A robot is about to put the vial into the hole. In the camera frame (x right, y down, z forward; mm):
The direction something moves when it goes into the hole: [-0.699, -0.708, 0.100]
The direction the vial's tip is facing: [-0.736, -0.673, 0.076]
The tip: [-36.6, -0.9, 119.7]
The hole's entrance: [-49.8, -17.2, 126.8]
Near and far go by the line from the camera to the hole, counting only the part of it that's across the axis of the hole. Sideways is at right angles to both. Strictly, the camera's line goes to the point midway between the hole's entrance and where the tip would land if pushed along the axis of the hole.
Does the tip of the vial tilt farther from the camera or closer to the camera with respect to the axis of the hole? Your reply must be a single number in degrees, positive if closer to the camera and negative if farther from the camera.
0.8

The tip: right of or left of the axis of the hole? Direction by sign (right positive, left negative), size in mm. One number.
-3.1

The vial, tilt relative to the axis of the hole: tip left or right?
Left

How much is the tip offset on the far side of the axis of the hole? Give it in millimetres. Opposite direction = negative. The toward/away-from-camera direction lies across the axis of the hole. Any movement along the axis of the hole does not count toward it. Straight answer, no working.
-4.4
